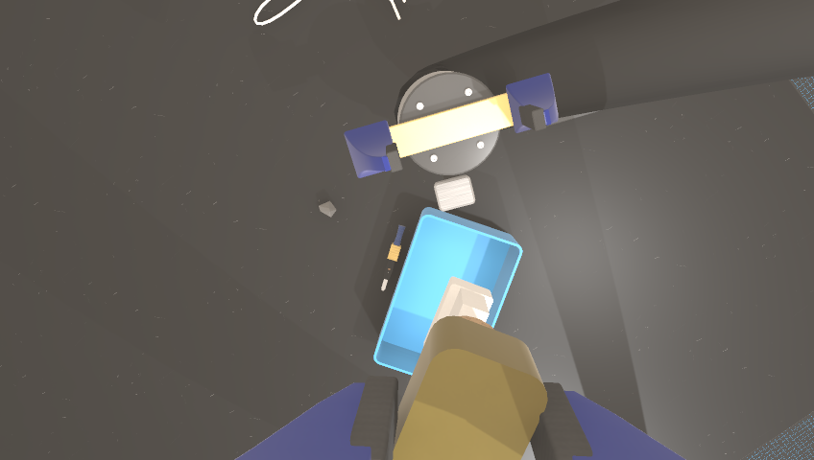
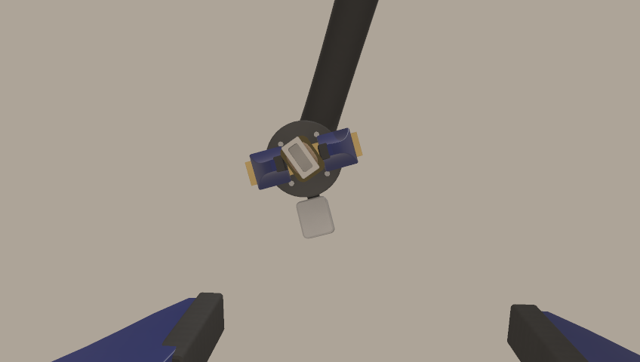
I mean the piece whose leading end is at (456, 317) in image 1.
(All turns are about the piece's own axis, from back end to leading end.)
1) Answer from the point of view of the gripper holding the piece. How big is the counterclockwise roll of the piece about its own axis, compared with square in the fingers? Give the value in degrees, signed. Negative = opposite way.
-20
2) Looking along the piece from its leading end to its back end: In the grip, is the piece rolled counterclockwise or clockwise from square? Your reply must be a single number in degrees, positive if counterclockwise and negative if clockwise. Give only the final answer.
20
